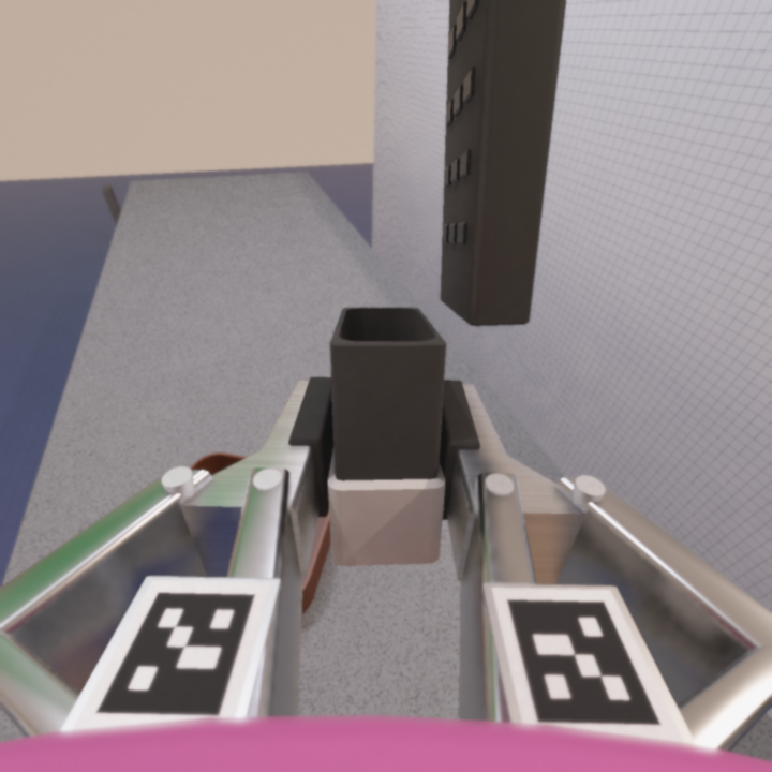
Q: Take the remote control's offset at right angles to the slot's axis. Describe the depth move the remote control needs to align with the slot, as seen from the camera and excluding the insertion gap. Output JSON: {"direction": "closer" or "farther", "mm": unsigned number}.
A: {"direction": "closer", "mm": 7}
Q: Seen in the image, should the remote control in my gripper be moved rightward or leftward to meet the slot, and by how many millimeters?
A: Leftward, 21 mm
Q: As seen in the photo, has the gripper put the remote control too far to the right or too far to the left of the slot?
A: It has put it too far to the right.
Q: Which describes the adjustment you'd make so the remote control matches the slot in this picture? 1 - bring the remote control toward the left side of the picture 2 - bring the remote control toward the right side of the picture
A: 1
